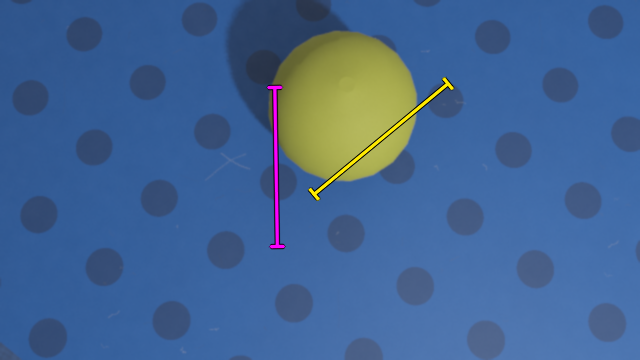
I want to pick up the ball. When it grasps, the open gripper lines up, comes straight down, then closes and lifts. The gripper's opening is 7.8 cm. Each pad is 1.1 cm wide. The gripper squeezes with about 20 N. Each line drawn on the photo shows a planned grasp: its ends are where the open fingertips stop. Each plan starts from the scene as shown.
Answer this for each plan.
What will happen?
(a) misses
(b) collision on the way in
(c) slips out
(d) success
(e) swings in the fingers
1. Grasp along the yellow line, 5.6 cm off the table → c
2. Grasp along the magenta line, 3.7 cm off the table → b
